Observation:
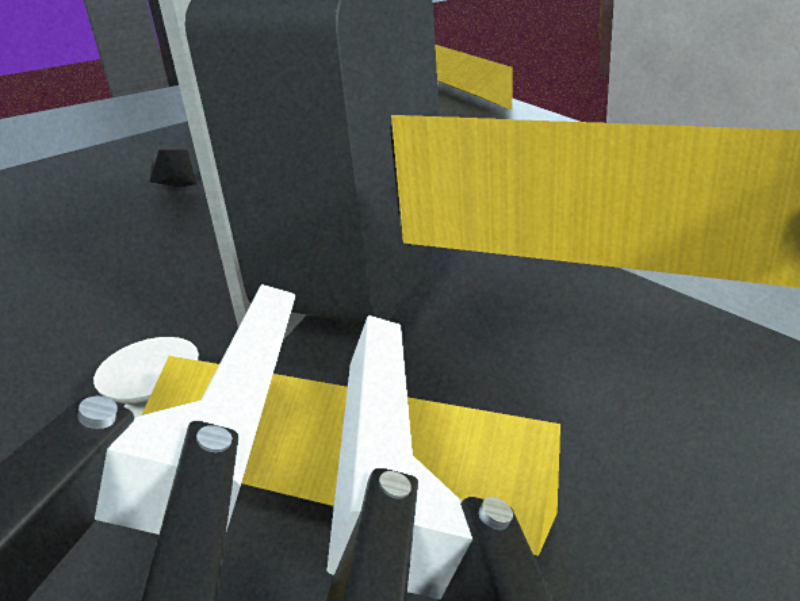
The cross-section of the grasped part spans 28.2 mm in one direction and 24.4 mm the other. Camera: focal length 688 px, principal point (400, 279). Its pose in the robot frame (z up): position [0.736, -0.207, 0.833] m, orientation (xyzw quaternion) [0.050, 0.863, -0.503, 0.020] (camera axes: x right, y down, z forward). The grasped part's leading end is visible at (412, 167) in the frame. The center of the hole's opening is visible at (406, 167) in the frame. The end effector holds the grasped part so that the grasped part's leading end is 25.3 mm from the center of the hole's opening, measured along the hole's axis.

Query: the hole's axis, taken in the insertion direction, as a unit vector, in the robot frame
[0.89, -0.45, 0.00]
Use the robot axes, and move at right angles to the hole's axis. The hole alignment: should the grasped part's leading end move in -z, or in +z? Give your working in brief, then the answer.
Move down in the image ≈ 0.0 mm, along [0.17, 0.34, -0.93]
Move away from the camera ≈ 57.7 mm, along [-0.42, -0.83, -0.38]
z: 0.0 × -0.93 + 57.7 × -0.38 = -21.9 mm
Final answer: -z
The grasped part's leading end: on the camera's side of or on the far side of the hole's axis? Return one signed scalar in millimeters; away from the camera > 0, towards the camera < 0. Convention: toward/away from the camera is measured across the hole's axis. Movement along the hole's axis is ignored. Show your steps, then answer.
Leading end at (412, 167), hole at (406, 167)
Gap along the axis ≈ 25.3 mm
Pushed straight in, it lands at (310, 160)
Its miss has a component of 94.8 px towards the camera
Scale that way ≈ 1.64 px/mm
Offset = 94.8 / 1.64 = 57.8 mm
Final answer: -57.8
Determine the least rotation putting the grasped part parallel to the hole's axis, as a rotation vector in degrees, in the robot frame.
[0, 0, 0]
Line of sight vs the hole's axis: 67 degrees
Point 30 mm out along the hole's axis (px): (502, 174)
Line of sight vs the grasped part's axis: 68 degrees
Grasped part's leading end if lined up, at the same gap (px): (486, 173)
